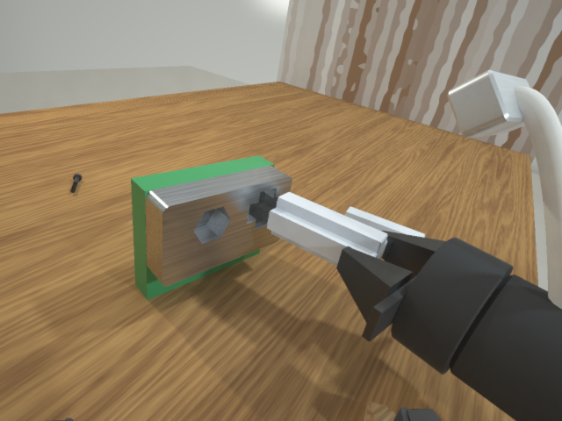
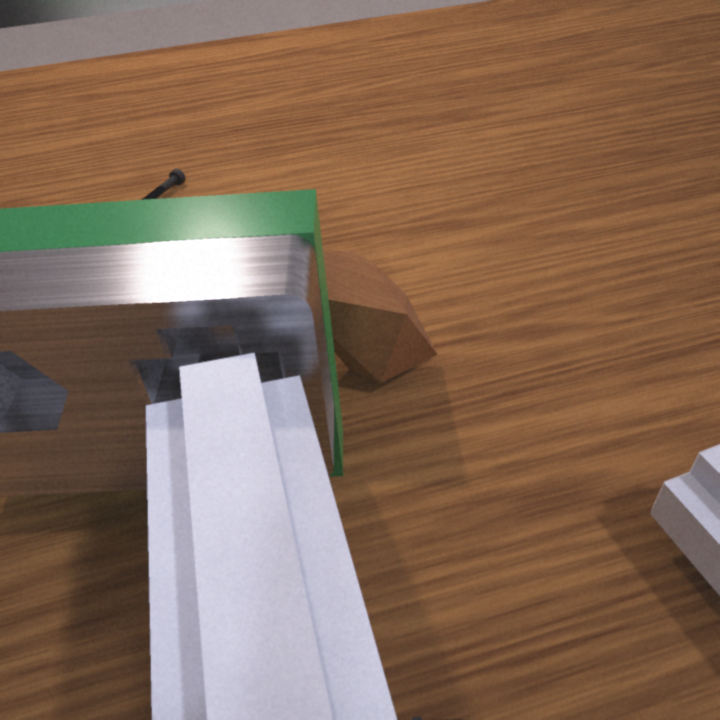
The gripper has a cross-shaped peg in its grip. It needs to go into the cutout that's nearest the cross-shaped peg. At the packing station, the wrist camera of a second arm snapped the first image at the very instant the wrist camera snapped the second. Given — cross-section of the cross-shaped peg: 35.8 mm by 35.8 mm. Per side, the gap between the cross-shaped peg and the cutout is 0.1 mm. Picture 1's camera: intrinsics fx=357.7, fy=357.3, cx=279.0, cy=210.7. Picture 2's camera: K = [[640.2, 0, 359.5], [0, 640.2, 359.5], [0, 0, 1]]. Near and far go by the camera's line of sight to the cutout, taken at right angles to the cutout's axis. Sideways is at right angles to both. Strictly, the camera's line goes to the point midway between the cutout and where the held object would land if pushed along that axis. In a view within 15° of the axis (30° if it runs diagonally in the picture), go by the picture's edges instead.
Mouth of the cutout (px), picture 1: [265, 209]
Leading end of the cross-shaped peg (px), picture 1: [279, 212]
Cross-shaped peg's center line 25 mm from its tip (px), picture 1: [303, 223]
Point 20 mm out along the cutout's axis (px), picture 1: [280, 219]
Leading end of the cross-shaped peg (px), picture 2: [229, 411]
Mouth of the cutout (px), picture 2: [212, 383]
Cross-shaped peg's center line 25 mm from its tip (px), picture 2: [242, 493]
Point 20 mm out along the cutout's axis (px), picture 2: [200, 443]
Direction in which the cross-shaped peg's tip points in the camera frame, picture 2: [-0.25, -0.64, 0.72]
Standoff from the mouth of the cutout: 0.0111 m
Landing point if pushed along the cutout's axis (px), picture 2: [235, 379]
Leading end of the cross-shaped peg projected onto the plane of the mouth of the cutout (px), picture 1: [270, 206]
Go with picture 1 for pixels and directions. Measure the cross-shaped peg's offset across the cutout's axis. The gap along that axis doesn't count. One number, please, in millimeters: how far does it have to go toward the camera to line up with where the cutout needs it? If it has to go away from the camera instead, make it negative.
+4.2 mm
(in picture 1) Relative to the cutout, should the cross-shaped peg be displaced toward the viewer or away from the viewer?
Toward the viewer
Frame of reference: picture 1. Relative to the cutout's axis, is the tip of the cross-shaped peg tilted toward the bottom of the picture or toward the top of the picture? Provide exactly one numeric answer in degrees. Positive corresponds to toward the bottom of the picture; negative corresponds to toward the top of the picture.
9
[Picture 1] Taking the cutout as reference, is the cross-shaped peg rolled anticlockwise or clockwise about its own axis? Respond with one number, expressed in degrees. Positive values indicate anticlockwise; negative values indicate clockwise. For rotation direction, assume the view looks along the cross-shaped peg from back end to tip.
-2
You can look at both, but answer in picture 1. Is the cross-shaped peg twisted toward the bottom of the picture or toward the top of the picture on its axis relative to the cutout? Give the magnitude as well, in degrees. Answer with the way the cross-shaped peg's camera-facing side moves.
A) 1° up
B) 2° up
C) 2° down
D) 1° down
B
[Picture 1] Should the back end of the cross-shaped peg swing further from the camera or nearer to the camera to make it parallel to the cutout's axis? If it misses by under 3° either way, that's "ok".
Nearer
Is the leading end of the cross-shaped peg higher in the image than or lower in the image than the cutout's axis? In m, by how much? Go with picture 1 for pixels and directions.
Higher, 0.0044 m
